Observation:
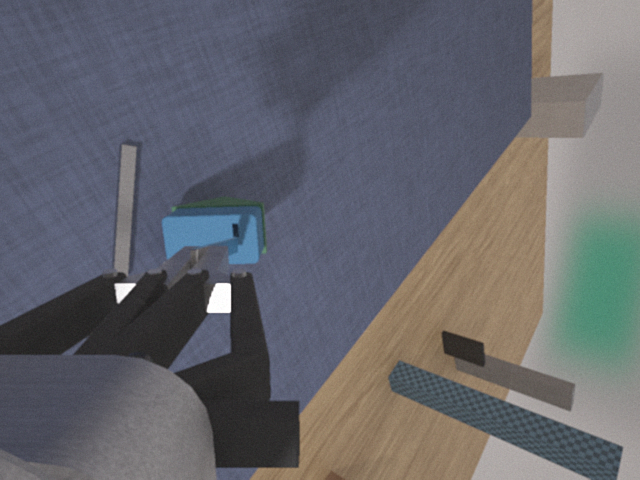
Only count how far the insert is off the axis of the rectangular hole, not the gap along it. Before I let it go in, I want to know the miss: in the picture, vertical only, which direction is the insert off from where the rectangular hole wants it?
Down

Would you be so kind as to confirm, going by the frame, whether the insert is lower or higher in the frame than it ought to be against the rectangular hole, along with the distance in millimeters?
Lower, 7.2 mm

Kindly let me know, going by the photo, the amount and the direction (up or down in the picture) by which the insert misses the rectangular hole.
Down, 7.2 mm

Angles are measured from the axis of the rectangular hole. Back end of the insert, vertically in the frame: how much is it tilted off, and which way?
13°, up
